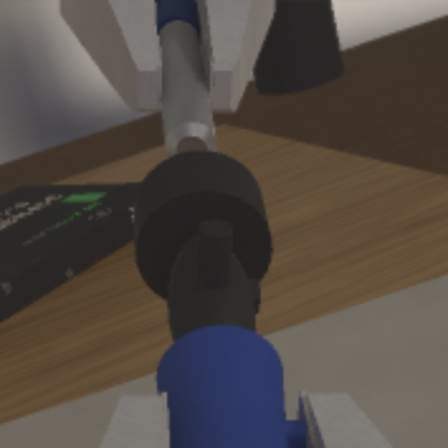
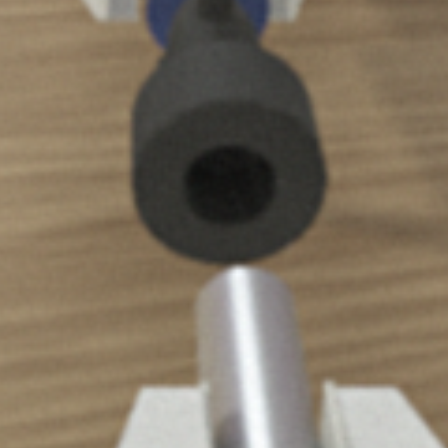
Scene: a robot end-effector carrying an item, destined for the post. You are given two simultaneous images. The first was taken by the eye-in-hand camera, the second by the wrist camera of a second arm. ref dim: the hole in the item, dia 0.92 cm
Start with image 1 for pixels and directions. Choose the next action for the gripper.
It's lined up and straight, so slide it straight on.
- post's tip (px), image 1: [191, 150]
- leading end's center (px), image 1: [198, 207]
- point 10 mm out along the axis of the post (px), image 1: [195, 179]
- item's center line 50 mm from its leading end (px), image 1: [226, 434]
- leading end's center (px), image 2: [229, 186]
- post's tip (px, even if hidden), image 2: [243, 298]
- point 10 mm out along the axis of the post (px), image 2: [235, 235]
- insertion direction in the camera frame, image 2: [0.00, 0.53, -0.85]
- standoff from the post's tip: 18.8 mm
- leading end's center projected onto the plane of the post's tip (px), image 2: [243, 298]
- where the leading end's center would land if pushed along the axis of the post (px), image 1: [191, 150]
